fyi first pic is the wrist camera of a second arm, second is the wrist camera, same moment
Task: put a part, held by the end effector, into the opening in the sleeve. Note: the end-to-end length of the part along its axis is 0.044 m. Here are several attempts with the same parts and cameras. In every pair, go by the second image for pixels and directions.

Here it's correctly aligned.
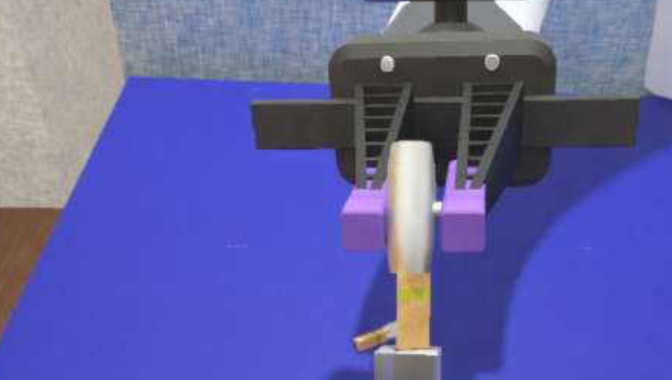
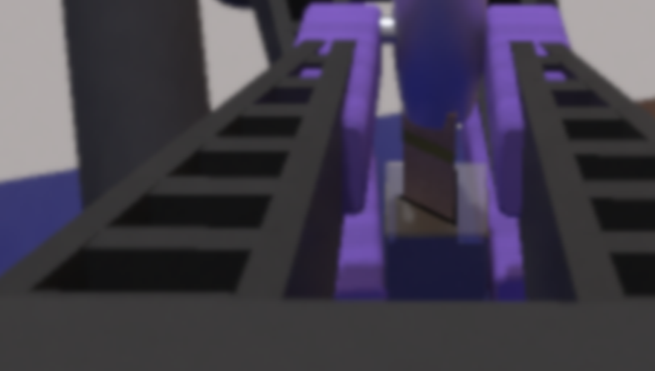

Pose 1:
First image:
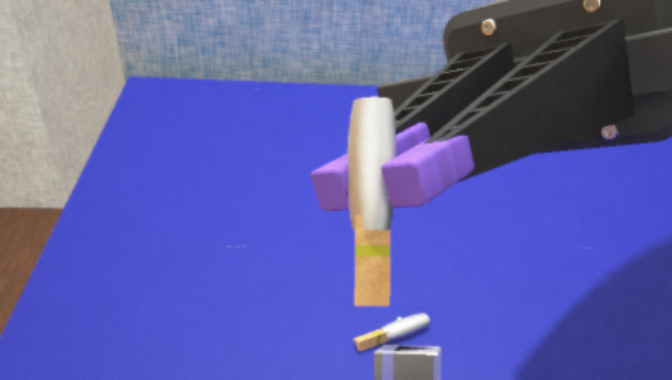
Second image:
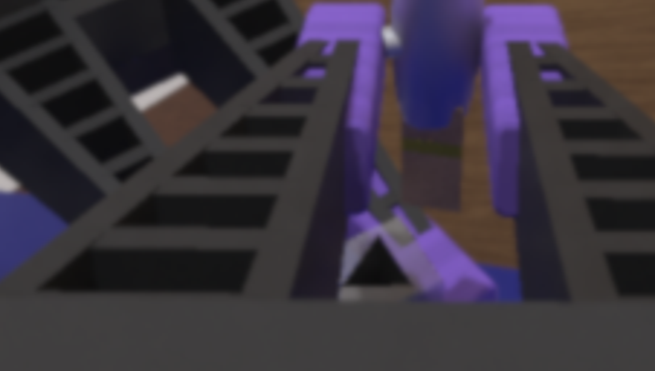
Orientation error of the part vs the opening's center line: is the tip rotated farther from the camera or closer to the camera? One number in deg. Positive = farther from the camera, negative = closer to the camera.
0
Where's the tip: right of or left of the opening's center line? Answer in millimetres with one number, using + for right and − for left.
7.3
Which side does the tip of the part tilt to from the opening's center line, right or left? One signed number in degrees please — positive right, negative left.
0
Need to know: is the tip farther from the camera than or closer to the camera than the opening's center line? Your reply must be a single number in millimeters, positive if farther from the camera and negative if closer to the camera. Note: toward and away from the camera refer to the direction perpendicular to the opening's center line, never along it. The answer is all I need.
4.3
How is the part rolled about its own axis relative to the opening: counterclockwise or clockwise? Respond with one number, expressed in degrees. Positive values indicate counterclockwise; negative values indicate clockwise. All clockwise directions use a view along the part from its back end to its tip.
-11
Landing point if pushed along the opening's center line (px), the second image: (432, 239)

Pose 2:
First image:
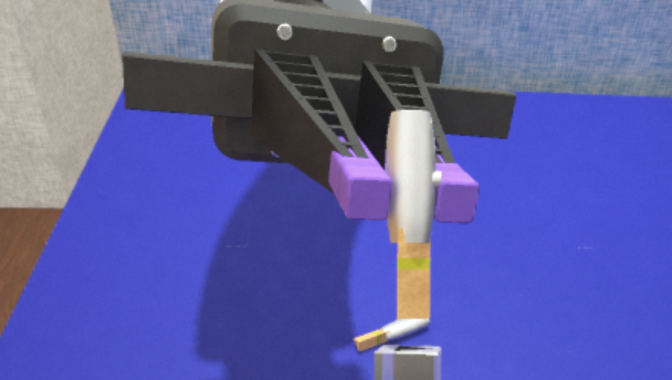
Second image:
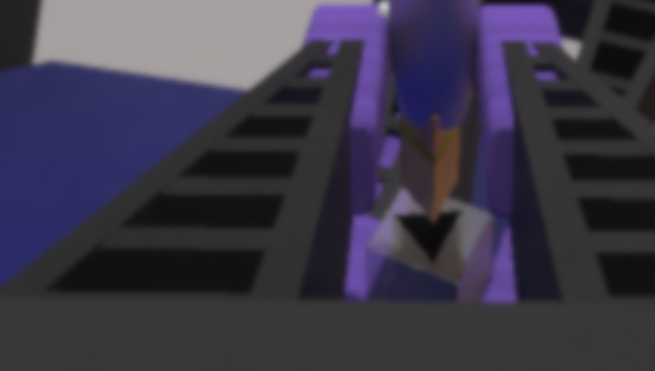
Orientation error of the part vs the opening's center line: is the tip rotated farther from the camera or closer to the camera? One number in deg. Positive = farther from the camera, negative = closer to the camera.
0
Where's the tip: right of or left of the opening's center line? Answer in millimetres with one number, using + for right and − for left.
0.0
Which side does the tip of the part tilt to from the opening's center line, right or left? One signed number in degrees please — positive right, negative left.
0
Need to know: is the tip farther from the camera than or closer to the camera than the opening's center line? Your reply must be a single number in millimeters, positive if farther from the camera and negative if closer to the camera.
0.1
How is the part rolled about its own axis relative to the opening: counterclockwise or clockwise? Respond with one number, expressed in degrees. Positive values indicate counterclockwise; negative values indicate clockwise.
0
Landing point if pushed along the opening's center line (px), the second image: (429, 228)

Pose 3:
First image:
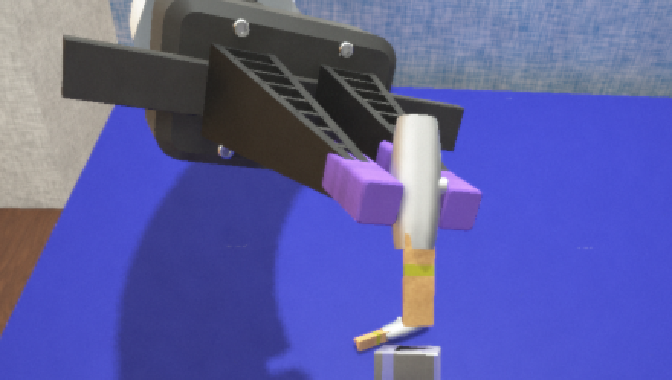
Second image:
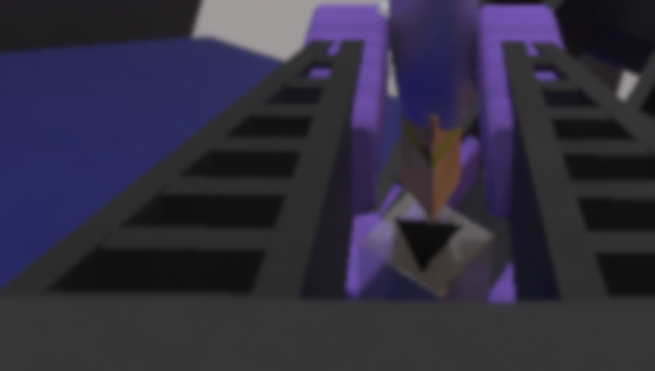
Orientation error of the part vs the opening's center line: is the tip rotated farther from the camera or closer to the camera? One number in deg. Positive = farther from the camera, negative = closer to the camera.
1
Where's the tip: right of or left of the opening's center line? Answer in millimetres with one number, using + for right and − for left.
0.4
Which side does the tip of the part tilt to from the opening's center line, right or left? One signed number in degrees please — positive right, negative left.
1
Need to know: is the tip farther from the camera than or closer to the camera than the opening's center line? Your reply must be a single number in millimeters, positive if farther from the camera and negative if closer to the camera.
2.5
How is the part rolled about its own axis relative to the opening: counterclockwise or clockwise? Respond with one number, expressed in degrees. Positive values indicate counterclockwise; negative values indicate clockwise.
9
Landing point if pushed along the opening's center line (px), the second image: (430, 222)

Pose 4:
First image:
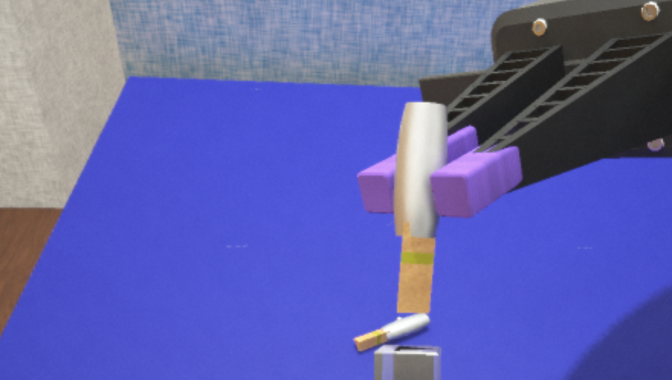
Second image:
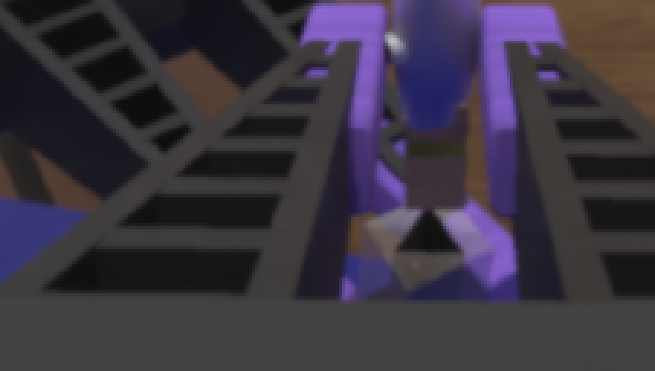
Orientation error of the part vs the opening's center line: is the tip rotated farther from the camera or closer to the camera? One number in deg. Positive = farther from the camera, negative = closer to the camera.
1
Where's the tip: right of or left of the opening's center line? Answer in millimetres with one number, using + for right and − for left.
0.0
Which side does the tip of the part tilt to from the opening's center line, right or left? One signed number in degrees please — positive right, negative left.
5
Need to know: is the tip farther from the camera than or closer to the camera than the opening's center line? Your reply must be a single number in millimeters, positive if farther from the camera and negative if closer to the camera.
0.0
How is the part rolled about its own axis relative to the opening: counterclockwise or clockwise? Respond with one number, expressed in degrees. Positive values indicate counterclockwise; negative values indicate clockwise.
-1
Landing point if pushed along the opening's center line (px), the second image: (429, 235)
